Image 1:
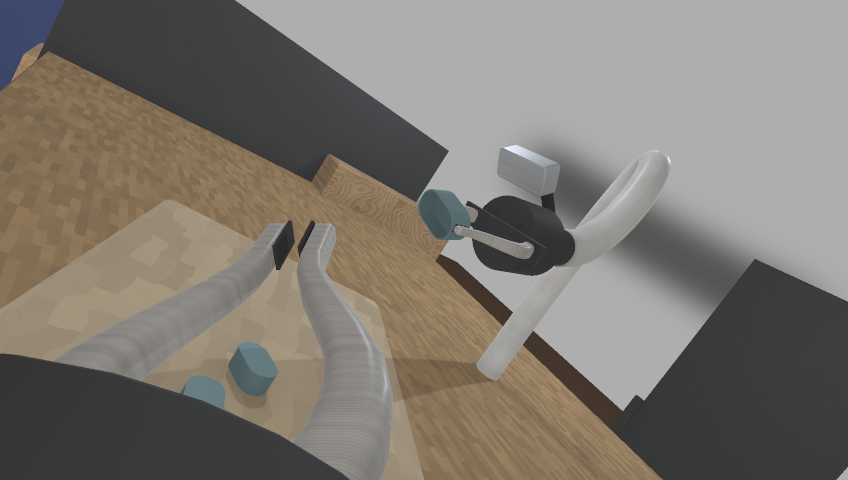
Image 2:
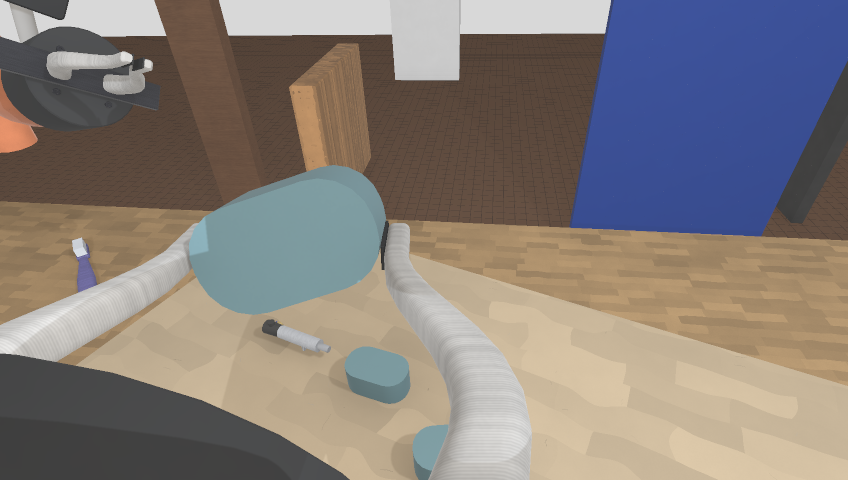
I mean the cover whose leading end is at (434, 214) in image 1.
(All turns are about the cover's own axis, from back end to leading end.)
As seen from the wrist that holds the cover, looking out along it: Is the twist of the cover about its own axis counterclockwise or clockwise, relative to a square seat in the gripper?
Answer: Counterclockwise

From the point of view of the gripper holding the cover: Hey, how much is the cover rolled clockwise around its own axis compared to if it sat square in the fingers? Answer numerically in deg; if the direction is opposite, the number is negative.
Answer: -18.4

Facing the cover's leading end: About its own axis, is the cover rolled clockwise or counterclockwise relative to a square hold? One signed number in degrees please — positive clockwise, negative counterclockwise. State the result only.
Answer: +18.4

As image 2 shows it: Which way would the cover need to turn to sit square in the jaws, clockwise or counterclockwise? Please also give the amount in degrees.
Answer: Clockwise, 18.4°
